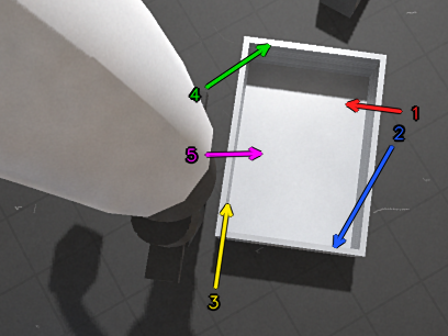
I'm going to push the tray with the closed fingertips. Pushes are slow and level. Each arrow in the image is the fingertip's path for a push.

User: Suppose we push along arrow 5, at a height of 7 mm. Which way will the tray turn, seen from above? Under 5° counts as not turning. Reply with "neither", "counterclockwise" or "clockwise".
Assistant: neither
